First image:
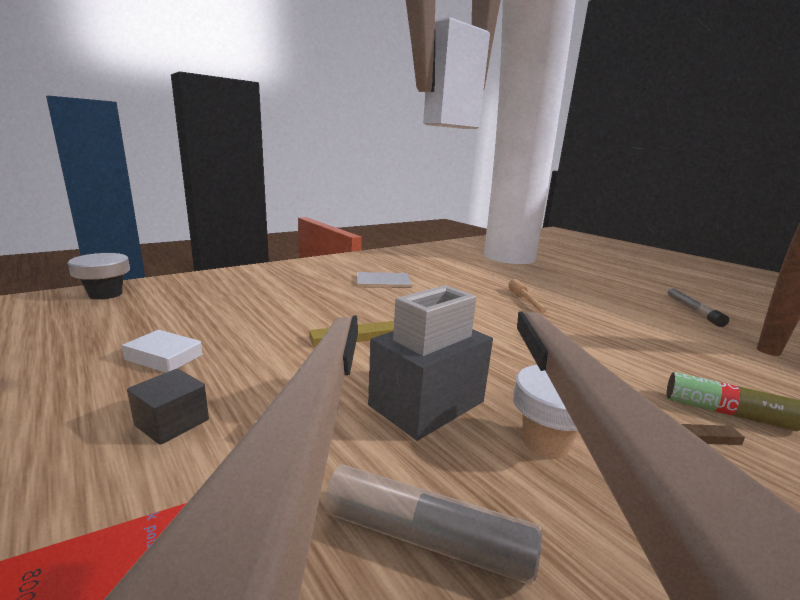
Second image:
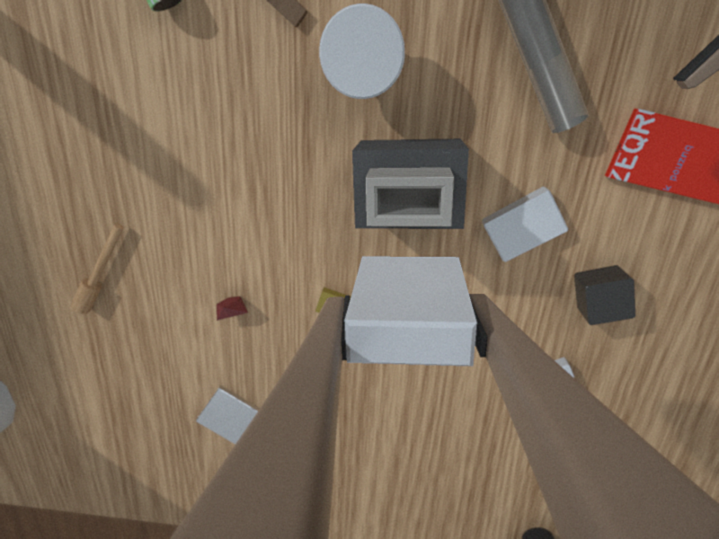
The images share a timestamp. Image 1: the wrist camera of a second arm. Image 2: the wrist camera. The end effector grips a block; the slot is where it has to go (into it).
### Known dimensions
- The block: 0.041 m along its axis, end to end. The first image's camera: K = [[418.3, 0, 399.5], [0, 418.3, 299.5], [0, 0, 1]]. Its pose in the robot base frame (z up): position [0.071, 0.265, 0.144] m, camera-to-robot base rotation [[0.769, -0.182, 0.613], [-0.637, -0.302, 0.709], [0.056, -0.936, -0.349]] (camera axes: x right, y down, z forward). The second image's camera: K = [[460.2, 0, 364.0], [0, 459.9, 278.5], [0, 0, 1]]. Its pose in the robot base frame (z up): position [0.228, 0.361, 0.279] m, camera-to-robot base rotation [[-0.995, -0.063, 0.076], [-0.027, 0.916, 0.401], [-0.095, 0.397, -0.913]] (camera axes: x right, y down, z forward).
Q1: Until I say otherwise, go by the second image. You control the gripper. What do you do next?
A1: Shift the block 1 mm left. Then slide it straight in.
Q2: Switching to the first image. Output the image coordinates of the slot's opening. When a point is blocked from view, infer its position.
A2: (436, 296)
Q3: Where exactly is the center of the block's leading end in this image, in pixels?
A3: (451, 127)
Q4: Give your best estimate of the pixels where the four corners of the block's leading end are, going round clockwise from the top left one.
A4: (425, 125), (440, 125), (476, 129), (461, 128)
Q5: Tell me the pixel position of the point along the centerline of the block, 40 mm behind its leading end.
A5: (461, 28)
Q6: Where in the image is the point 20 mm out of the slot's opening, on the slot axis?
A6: (440, 261)
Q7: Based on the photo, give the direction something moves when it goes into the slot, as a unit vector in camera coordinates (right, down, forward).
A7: [-0.06, 0.94, 0.35]
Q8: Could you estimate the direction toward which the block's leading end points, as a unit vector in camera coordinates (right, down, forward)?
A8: [-0.06, 0.93, 0.36]
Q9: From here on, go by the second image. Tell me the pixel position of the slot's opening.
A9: (409, 202)
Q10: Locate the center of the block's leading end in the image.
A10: (409, 272)
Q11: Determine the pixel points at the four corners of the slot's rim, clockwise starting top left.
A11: (376, 189), (441, 188), (440, 215), (377, 215)
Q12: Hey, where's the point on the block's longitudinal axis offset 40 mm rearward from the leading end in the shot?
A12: (409, 343)
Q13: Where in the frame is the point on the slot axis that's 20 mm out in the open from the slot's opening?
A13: (408, 214)
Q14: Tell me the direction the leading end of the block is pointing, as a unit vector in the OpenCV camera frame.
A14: [0.09, -0.39, 0.92]
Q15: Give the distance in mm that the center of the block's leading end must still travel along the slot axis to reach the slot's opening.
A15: 85 mm
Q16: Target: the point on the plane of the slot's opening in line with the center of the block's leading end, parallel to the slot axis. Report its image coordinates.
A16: (410, 202)
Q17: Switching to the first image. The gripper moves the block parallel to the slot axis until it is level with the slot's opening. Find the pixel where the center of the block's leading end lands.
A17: (436, 297)
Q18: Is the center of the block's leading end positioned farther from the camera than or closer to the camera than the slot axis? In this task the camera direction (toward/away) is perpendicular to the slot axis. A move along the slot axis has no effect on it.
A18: Closer
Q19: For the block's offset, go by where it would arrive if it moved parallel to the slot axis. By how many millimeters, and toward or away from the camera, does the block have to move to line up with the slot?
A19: 1 mm away from the camera.
